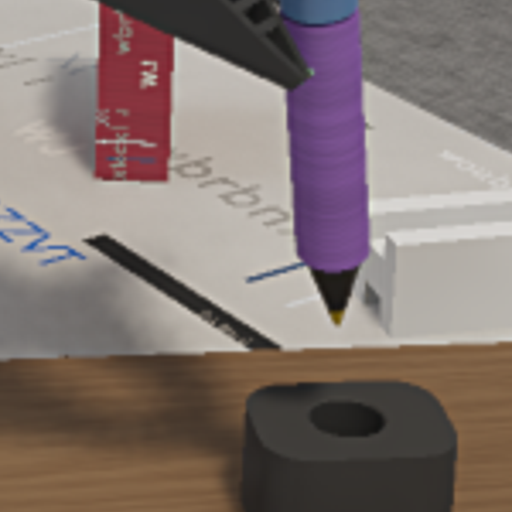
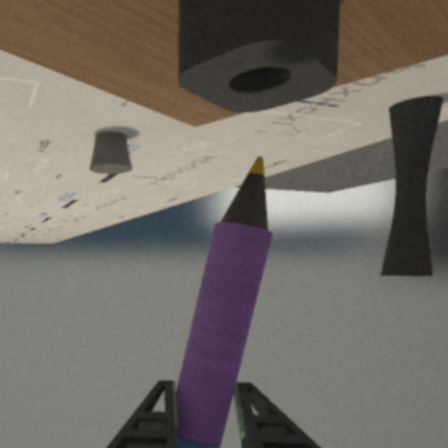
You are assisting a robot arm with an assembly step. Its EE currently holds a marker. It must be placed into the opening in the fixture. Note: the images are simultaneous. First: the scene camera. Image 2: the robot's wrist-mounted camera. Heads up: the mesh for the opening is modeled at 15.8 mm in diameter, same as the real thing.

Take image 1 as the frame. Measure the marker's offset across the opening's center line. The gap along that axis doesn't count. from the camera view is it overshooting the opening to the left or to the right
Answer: to the left
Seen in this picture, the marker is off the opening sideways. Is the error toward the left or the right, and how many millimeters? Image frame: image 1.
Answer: Toward the left, 3.1 mm
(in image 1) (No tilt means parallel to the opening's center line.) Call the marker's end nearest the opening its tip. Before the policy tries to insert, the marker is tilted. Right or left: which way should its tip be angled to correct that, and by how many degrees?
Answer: Left, 5 degrees
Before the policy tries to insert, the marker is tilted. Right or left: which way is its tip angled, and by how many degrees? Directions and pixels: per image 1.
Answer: Right, 5 degrees
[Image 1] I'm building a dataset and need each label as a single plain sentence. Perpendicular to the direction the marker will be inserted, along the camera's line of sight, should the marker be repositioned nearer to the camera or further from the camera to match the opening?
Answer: It should be repositioned nearer to the camera.
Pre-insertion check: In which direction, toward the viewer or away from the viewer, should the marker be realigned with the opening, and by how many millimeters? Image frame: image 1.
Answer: Toward the viewer, 1.3 mm
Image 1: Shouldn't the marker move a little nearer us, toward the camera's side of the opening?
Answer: Yes
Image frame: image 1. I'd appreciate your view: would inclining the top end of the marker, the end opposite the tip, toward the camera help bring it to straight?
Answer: No
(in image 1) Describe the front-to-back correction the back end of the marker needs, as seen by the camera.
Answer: Leaning away from the camera
